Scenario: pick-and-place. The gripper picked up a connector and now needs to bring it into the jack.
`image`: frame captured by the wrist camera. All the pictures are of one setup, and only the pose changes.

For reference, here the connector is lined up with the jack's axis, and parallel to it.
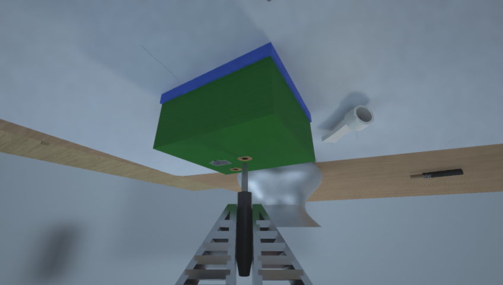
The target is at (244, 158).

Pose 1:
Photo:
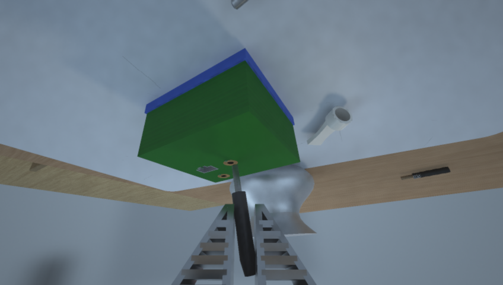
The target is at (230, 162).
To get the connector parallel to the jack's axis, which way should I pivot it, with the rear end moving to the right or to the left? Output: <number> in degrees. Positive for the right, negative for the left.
-6

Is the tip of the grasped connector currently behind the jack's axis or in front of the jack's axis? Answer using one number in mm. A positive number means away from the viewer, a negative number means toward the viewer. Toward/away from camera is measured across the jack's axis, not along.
-0.7

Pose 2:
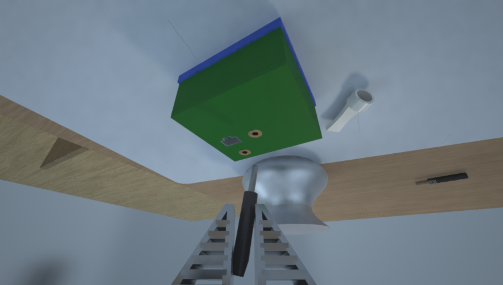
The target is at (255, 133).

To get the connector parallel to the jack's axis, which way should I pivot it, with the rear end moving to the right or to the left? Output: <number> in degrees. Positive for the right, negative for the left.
10

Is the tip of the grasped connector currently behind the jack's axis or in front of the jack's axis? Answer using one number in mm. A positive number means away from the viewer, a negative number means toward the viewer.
7.1

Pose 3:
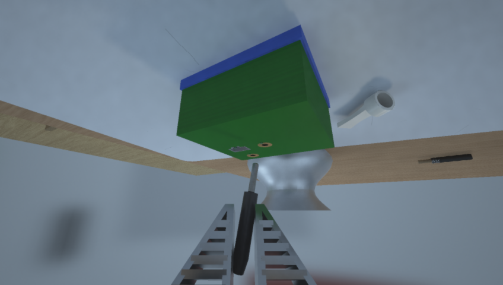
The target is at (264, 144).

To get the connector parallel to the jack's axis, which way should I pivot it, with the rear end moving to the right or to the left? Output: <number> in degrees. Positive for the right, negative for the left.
10

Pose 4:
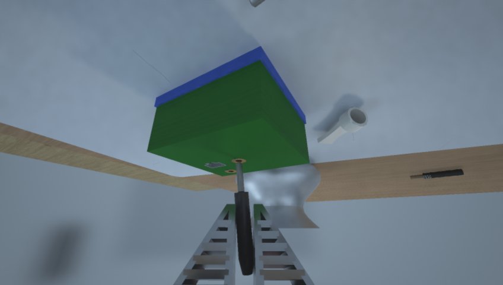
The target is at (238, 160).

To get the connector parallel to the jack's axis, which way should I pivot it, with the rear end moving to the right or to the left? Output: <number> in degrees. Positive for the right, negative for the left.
-5

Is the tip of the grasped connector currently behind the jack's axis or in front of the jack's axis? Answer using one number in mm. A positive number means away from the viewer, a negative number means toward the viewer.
-3.7

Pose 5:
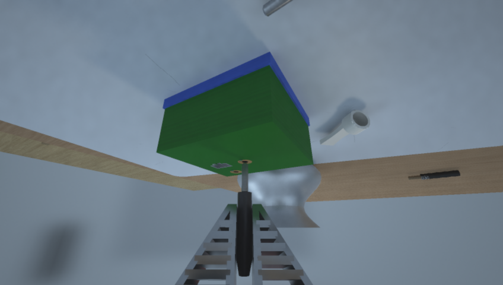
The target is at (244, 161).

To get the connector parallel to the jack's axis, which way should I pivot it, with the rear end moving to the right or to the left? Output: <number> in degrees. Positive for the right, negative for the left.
0

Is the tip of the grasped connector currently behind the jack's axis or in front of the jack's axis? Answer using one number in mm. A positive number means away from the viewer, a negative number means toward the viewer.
-4.8

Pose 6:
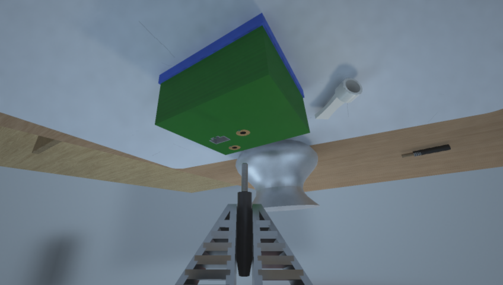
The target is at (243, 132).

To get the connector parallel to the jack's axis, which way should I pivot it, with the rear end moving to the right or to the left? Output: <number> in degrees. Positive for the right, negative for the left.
3

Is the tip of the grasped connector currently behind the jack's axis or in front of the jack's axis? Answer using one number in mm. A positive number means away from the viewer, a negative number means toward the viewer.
1.1

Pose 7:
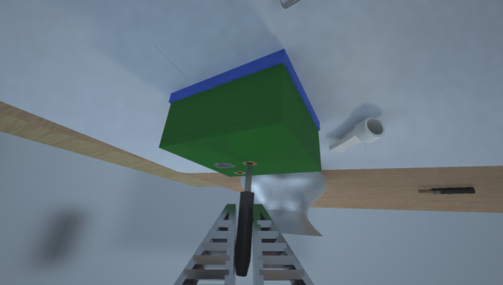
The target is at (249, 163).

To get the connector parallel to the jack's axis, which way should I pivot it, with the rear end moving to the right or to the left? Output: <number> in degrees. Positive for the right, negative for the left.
0

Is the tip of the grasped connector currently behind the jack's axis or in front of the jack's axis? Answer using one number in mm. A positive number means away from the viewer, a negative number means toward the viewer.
0.0
